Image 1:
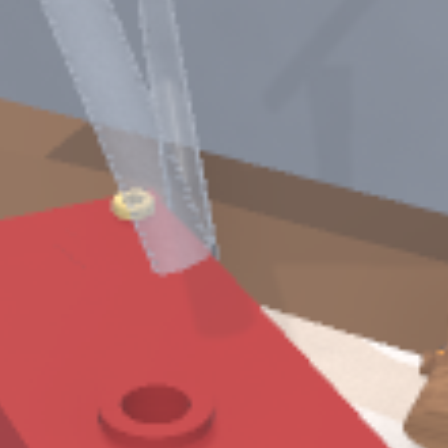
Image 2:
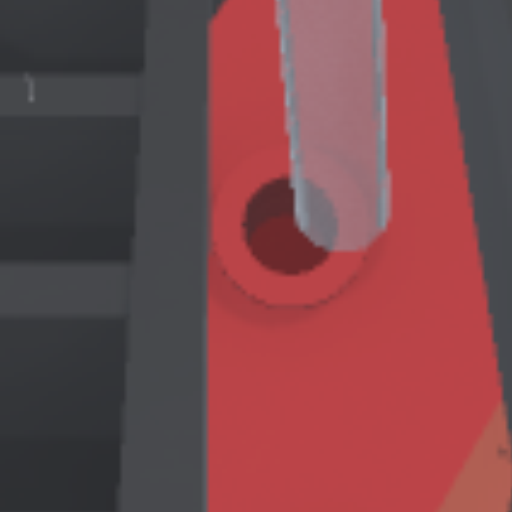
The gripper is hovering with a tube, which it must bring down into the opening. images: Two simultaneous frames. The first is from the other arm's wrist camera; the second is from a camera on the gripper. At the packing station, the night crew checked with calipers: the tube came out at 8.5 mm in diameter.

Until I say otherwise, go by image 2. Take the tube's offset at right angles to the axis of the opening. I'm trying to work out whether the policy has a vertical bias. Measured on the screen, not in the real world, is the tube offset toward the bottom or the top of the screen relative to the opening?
Bottom
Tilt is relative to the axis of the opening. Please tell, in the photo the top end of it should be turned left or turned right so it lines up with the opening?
right
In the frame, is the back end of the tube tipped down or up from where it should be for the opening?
up
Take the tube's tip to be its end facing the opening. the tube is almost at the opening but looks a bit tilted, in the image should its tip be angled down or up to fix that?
its tip should be angled up.
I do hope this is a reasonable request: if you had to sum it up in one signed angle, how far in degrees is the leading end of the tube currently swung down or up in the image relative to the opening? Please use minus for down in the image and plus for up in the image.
-23.9°
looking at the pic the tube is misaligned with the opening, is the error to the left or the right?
to the right
